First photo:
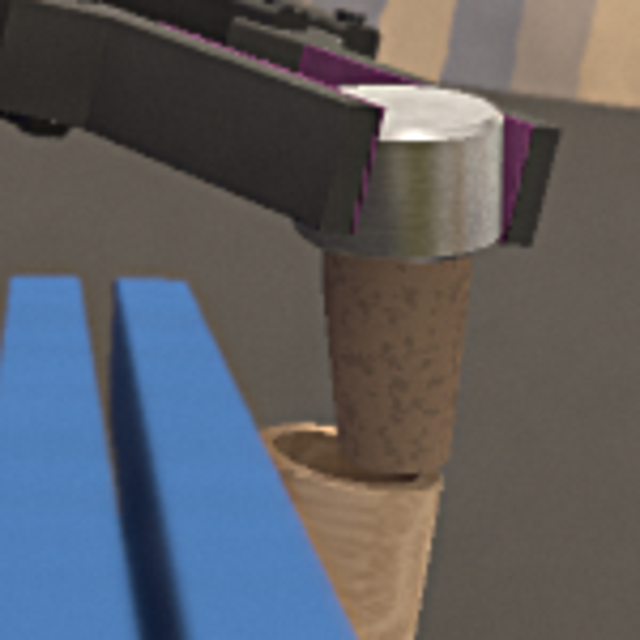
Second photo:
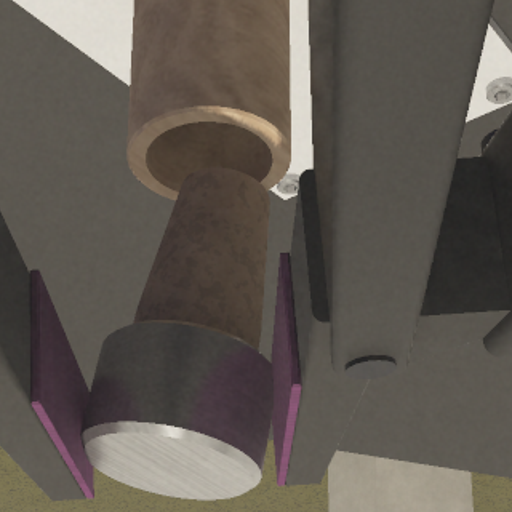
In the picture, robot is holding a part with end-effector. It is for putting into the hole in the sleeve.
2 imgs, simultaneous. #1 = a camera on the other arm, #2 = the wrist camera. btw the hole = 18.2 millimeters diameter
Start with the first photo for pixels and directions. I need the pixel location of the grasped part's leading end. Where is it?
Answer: (393, 452)

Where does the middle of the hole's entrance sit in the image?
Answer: (346, 457)

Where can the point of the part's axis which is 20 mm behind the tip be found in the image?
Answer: (395, 295)

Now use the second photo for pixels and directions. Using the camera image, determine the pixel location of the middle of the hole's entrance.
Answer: (209, 161)

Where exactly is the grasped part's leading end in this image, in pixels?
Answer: (225, 196)

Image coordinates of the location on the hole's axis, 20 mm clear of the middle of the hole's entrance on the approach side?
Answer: (206, 287)

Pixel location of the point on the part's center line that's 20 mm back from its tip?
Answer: (200, 314)

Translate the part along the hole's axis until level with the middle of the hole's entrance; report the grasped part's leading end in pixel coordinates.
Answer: (225, 182)

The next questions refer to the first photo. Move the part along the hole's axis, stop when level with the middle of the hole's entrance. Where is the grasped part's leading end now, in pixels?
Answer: (390, 471)

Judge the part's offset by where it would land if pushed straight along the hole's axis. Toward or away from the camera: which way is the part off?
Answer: Toward the camera

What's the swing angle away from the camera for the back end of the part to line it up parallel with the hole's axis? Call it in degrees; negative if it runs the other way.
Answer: +5

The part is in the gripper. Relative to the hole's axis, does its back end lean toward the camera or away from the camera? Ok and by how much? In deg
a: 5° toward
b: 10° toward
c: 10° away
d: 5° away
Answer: a

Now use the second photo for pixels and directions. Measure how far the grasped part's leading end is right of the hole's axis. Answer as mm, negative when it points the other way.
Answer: +2.5

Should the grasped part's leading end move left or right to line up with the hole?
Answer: Left

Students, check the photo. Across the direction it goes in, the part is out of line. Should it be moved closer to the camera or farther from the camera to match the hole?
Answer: Closer

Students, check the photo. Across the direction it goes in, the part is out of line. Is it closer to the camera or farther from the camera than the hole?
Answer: Farther
